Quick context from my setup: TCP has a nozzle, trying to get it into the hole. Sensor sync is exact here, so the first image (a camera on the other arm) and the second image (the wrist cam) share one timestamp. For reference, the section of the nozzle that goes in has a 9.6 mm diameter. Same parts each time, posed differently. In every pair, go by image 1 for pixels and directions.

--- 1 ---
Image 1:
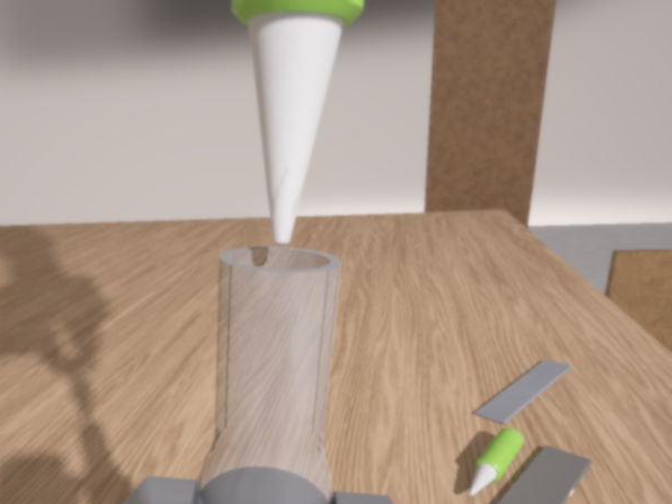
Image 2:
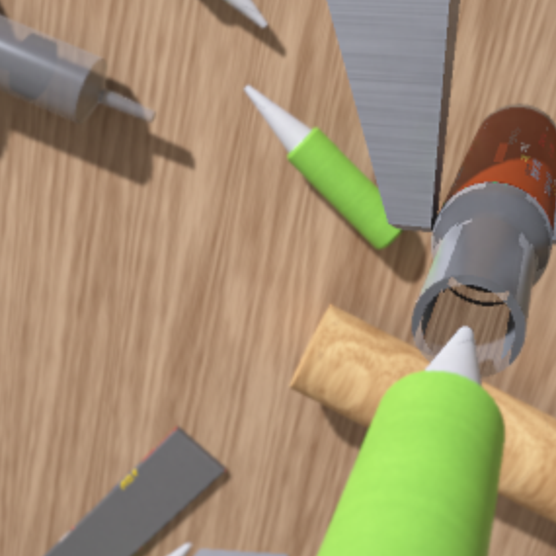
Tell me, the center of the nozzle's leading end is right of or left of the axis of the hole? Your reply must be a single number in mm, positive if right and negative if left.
0.0
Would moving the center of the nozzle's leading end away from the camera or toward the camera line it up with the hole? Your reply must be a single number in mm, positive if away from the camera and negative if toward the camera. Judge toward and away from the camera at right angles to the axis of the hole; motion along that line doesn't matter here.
+0.1
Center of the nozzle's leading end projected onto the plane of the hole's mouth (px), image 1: [279, 258]

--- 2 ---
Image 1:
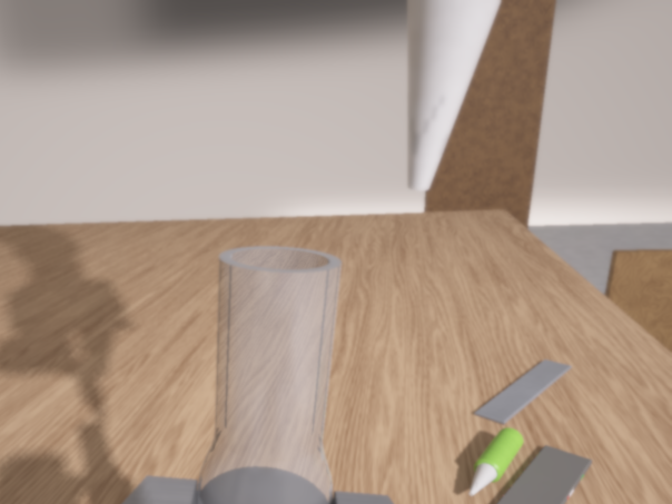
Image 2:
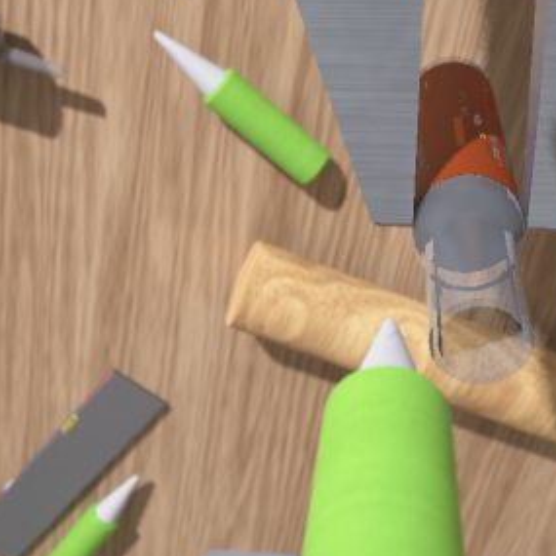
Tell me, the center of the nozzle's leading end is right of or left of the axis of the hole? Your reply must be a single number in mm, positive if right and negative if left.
+13.5
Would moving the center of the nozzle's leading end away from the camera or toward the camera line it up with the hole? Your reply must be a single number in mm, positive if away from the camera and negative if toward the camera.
+6.5
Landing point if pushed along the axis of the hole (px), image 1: [404, 280]

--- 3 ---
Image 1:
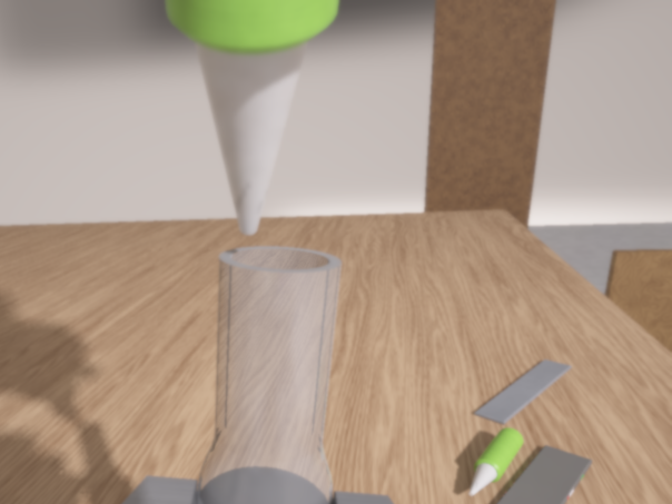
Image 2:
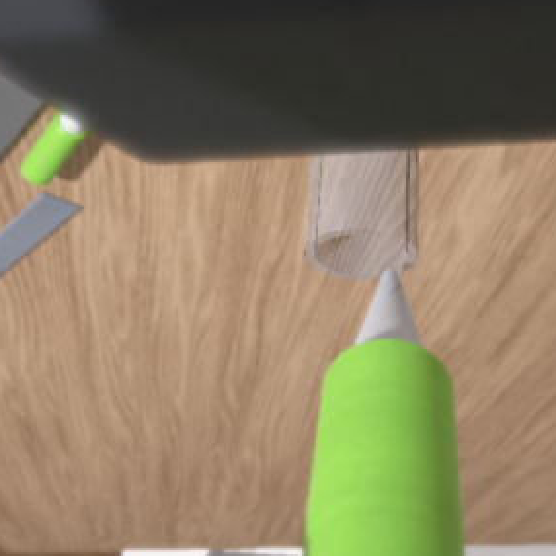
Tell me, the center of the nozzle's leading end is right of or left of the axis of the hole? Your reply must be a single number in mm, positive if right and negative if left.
-3.8
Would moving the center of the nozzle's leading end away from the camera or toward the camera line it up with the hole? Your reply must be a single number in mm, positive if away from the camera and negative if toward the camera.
+1.8
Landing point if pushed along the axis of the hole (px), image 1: [247, 259]
